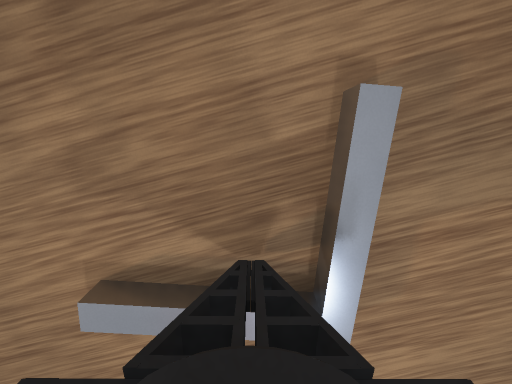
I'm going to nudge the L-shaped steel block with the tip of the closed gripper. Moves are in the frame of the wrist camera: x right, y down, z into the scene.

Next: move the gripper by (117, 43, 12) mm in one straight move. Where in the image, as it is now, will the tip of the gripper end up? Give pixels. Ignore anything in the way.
(468, 337)

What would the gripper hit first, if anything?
The L-shaped steel block
